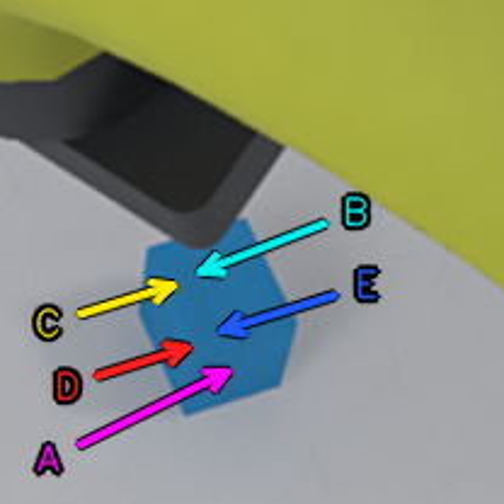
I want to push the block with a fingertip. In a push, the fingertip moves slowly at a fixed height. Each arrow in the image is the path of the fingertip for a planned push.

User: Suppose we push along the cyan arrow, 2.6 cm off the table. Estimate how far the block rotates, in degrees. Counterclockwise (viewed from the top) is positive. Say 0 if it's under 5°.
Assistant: 44
